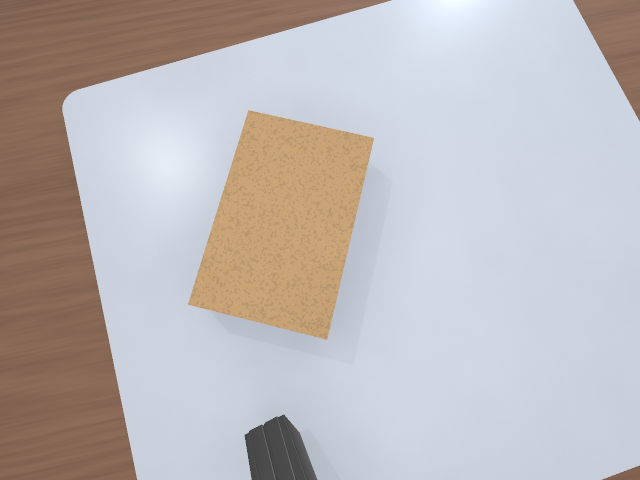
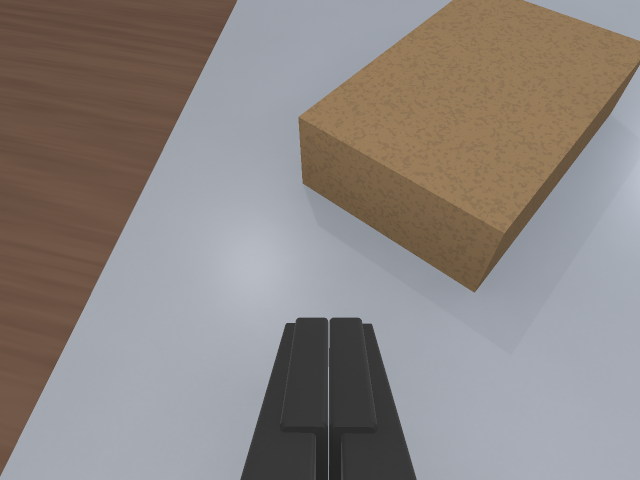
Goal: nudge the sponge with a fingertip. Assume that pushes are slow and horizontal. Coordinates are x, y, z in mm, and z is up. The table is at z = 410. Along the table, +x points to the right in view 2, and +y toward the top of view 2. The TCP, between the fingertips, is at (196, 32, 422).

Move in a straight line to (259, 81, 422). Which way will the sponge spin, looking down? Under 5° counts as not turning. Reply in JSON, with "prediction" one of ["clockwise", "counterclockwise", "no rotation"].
{"prediction": "counterclockwise"}
